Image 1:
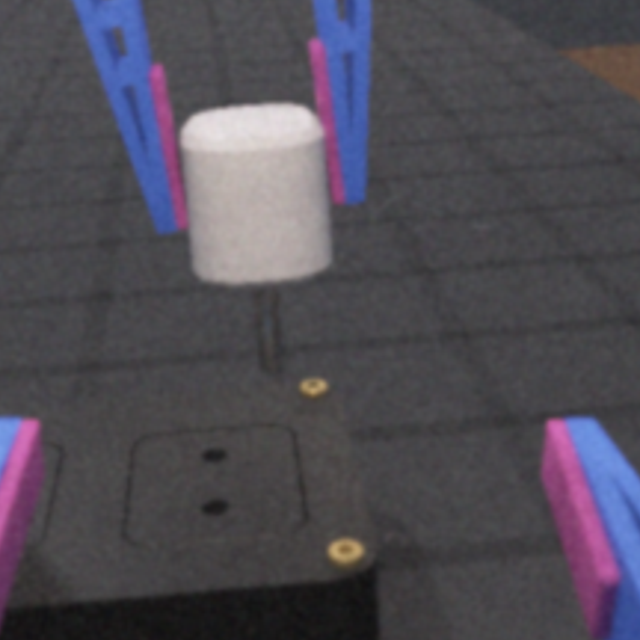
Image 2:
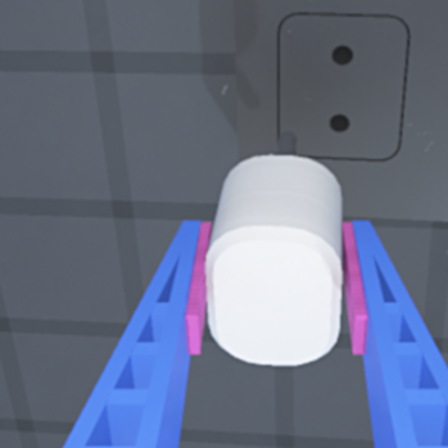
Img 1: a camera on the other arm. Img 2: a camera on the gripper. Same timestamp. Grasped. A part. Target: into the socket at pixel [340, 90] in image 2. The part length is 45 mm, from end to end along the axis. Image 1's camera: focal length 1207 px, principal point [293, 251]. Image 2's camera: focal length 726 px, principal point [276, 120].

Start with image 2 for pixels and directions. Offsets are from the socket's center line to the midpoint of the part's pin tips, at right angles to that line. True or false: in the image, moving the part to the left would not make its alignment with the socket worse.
False

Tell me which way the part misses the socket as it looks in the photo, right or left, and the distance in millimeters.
Left, 11.2 millimeters

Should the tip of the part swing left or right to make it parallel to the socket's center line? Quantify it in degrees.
1° right

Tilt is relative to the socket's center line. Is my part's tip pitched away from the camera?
No.

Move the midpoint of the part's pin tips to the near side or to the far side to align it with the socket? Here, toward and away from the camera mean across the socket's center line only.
near side

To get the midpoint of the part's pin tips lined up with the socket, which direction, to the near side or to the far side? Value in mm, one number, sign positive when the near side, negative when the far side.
14.5
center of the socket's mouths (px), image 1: [214, 480]
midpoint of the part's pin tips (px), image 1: [269, 353]
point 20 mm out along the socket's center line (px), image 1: [206, 384]
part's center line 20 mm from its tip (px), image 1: [261, 254]
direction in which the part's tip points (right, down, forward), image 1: [0.07, 0.96, 0.28]
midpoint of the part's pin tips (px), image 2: [287, 171]
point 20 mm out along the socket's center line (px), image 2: [339, 124]
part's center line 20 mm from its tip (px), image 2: [282, 222]
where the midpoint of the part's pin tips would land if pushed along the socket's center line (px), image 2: [293, 135]
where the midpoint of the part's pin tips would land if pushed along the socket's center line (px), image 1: [274, 439]

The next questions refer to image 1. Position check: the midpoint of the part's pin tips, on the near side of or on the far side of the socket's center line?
far side

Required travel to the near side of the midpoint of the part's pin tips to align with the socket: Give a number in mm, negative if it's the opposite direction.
13.7
